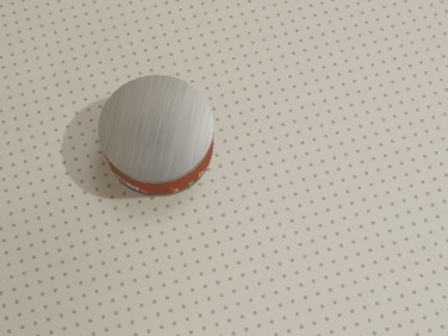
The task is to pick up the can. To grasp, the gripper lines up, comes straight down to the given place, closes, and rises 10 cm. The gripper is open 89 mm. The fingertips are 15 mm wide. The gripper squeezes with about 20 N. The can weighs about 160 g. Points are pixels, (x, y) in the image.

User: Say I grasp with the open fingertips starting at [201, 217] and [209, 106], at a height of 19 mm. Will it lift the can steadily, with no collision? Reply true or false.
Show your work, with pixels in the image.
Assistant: Way in: a finger hits the can at [200, 95].
Answer: false
